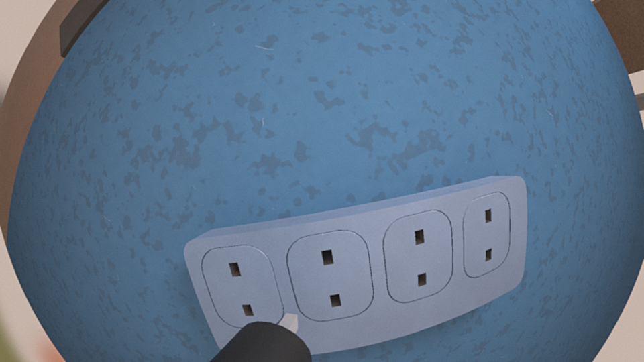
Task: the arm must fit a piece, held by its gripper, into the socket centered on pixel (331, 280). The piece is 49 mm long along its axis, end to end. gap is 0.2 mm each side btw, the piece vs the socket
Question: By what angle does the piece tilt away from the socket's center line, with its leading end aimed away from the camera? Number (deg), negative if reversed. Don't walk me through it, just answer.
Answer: +2

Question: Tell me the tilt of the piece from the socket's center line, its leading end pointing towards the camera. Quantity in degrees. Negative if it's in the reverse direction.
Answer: -2

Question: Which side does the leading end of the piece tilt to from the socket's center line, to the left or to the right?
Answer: Right

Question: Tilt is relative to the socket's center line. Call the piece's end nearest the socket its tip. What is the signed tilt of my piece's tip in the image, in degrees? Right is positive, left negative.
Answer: 13°

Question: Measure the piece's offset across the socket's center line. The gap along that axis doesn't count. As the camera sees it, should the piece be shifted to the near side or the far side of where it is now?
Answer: the near side

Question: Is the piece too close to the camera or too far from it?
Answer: Too far

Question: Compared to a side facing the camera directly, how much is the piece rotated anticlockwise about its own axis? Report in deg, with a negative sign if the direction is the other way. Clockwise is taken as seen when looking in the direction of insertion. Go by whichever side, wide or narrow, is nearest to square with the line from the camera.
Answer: +22

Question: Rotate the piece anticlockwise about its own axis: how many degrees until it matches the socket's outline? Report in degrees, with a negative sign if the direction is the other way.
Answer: +10

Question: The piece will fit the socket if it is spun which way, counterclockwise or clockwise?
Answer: counterclockwise

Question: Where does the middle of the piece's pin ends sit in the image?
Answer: (294, 342)

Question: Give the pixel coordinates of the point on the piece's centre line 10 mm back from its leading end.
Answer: (285, 358)

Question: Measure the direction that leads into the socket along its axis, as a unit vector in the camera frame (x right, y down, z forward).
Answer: [-0.03, -0.03, 1.00]

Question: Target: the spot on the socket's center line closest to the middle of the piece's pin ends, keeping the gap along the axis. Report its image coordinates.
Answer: (336, 307)

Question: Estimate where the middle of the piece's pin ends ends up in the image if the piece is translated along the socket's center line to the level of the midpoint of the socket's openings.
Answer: (297, 311)

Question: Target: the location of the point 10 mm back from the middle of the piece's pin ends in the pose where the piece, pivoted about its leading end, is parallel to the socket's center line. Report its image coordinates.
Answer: (291, 360)
